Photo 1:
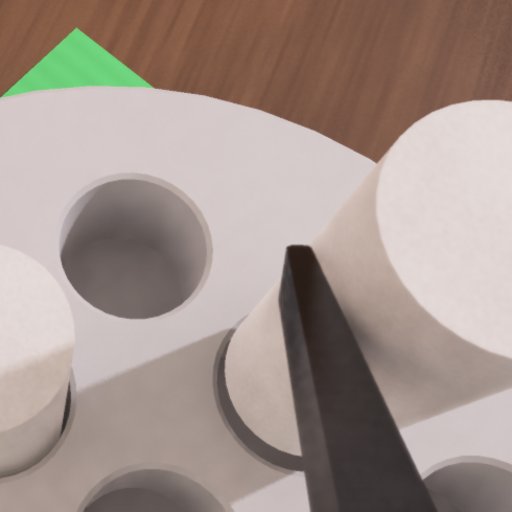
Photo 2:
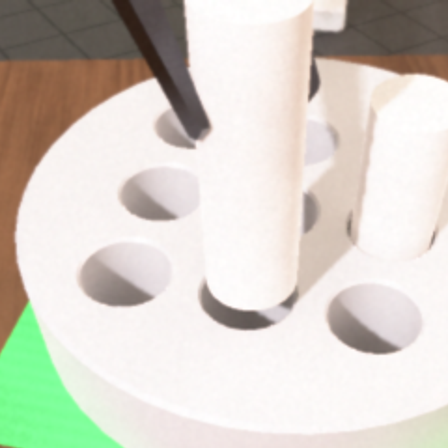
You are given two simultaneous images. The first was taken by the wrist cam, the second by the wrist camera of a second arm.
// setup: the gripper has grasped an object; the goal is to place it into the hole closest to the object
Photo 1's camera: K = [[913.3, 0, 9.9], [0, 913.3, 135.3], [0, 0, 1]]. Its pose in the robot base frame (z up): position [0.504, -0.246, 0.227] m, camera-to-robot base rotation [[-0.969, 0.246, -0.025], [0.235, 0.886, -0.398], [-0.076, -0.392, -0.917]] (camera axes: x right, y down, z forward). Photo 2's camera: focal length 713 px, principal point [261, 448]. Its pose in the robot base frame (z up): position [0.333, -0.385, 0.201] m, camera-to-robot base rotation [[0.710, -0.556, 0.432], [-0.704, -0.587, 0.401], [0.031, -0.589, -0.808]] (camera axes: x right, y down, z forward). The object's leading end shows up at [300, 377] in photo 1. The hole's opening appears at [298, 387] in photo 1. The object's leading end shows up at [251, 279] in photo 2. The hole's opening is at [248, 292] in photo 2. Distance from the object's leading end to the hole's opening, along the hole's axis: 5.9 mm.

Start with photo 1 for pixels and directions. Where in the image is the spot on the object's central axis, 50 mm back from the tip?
[396, 309]
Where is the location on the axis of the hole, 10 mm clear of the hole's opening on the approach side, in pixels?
[312, 376]
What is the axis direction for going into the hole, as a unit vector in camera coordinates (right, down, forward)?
[0.03, 0.44, 0.90]
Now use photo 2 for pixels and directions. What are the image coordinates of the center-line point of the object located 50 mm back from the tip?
[250, 135]
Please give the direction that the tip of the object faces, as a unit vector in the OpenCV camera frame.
[-0.01, 0.54, 0.84]
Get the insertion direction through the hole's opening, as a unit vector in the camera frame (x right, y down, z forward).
[-0.01, 0.53, 0.85]
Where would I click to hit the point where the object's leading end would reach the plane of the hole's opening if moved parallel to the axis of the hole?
[251, 292]
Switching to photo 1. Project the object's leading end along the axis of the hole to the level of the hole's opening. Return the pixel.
[292, 383]
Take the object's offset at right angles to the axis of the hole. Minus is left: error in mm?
-1.0 mm
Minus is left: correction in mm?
1.0 mm
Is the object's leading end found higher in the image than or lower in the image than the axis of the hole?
higher
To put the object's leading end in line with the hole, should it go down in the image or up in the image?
down
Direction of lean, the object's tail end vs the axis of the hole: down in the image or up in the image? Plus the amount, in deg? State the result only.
down, 1°
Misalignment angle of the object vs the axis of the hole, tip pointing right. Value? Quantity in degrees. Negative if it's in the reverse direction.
0
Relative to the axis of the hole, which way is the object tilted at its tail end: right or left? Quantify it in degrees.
0°
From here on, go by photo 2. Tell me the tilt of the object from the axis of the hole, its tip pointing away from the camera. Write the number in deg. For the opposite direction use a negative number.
-1
